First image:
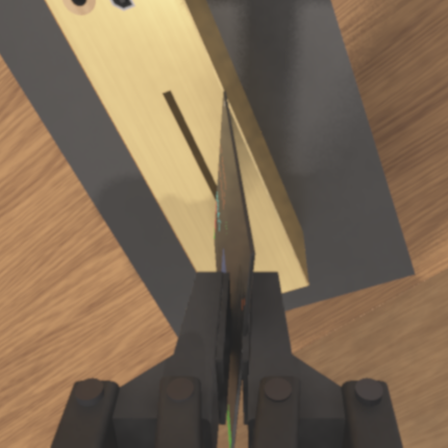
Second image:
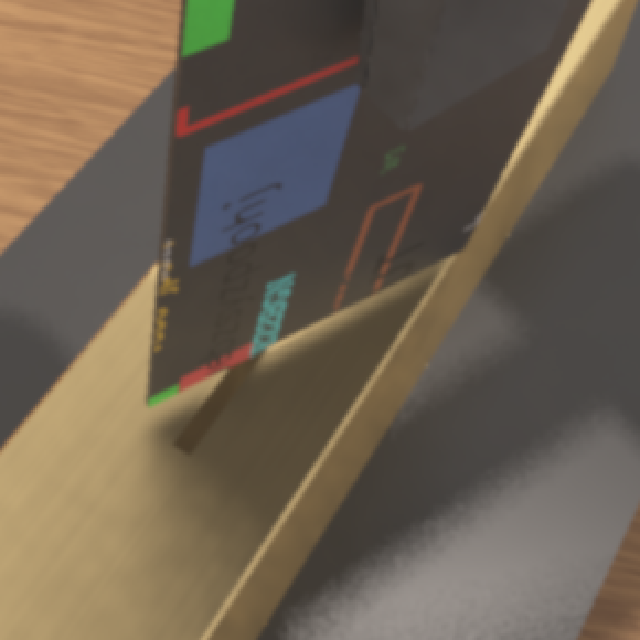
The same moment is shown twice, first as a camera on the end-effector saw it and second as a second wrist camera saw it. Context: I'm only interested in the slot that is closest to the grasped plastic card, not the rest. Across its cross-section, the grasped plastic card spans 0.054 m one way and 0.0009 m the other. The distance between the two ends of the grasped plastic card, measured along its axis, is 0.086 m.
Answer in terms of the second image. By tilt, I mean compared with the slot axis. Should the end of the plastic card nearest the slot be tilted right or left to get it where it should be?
right

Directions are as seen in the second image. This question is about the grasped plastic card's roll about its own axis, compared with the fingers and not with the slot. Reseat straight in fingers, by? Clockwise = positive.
-5°

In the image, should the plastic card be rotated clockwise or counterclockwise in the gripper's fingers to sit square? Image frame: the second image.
counterclockwise

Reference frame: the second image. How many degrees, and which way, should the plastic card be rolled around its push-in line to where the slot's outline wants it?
26° counterclockwise.

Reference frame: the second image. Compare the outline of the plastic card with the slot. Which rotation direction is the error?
Clockwise

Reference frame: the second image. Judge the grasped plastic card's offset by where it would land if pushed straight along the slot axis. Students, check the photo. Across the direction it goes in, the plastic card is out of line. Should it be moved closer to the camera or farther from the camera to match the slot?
Farther

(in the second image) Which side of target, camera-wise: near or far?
Near.

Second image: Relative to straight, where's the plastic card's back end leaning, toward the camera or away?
It's leaning toward the camera.

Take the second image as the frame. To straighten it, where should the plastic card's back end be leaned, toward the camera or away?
It should be leaned away from the camera.

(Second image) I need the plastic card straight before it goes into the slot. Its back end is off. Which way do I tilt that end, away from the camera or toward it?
Away from the camera.

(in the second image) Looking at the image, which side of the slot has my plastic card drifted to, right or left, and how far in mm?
Right, 4 mm

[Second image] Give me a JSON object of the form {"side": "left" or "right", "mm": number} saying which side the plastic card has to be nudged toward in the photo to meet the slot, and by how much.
{"side": "left", "mm": 4}

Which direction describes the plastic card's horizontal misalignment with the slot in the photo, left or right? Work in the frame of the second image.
Right
